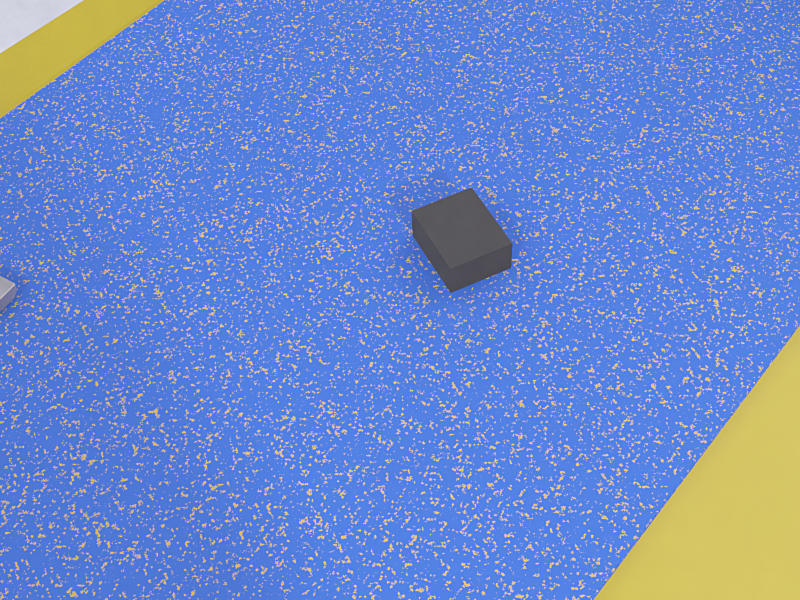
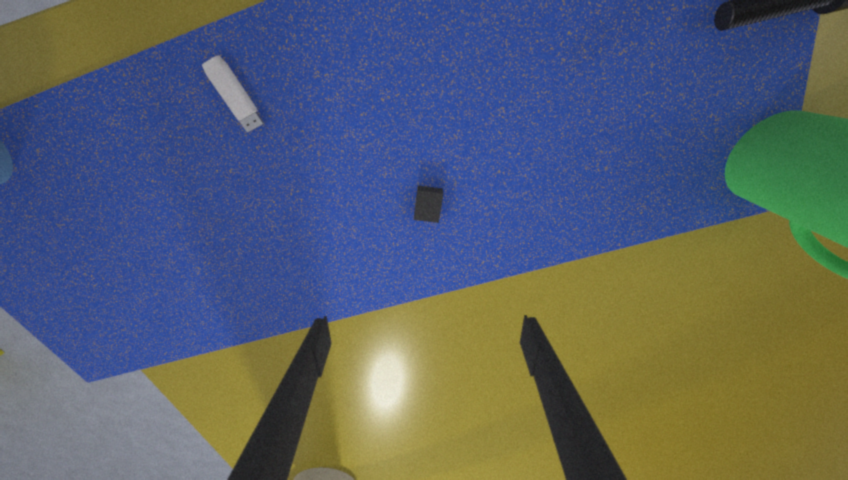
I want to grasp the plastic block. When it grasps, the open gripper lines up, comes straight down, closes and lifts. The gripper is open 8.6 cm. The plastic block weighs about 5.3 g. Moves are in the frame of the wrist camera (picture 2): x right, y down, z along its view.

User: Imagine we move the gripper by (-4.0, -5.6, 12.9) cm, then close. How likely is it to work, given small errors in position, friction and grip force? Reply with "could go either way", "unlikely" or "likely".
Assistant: unlikely

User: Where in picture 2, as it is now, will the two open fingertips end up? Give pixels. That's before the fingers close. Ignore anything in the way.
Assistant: (323, 220) and (428, 219)

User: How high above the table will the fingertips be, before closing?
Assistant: 0.6 cm
